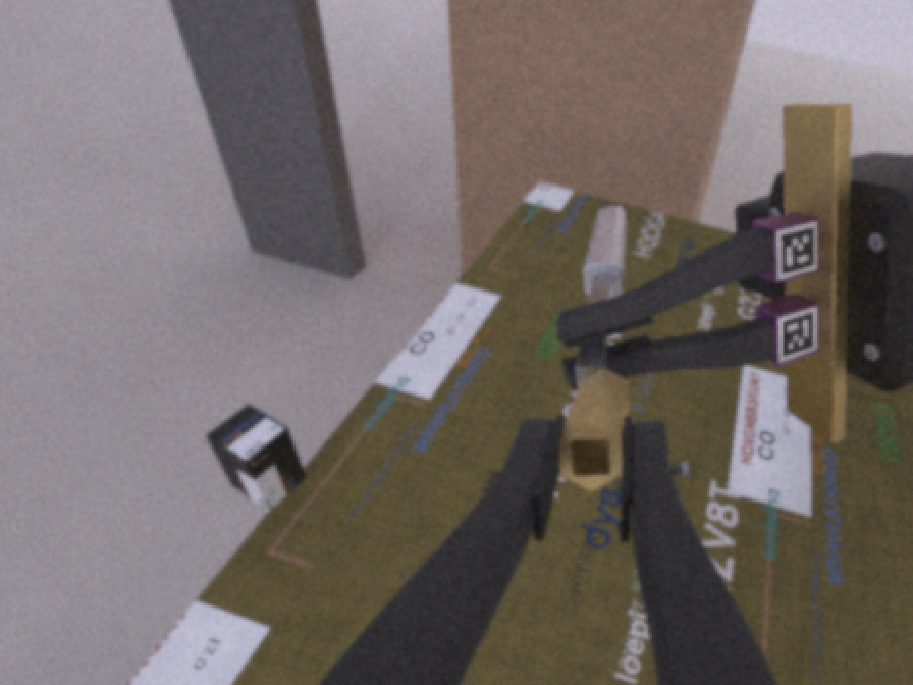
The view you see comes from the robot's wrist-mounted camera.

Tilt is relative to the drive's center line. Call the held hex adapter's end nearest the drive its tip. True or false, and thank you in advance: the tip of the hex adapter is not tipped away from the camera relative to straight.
False

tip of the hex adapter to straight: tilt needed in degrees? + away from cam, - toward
-11.2°

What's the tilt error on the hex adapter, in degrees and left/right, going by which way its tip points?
3.2° right

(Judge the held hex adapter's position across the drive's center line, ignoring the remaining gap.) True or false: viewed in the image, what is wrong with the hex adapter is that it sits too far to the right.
True
